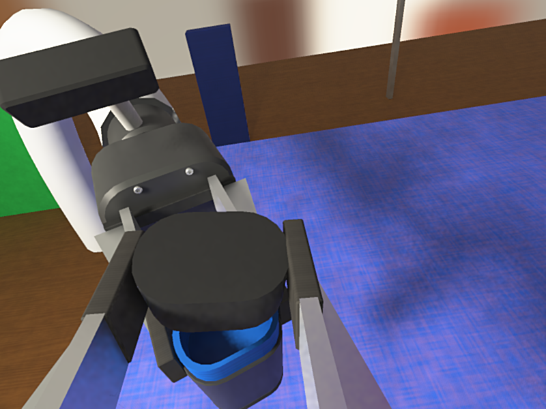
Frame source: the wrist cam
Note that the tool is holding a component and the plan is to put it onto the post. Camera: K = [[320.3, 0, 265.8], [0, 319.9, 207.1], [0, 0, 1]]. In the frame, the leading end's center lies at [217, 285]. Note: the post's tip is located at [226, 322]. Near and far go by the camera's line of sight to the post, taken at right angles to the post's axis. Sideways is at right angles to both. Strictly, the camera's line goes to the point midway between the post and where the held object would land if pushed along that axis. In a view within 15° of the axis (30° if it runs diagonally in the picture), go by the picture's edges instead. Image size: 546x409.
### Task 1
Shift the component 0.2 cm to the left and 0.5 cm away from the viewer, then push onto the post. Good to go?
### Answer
No. That move goes the wrong way. Tilt the component's rear end 5° to the left, pivoting on its leading end. Twist it 23° anticlockwise, as seen from its rear end. Move the component 0.2 cm to the left and 0.5 cm toward the viewer. Then guide it straight on.

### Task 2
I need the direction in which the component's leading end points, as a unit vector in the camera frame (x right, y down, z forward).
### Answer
[-0.05, 0.65, 0.76]

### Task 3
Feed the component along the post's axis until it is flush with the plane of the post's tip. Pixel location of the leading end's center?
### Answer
[226, 310]

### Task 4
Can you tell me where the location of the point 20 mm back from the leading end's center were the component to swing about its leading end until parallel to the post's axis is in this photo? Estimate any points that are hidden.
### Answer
[208, 258]
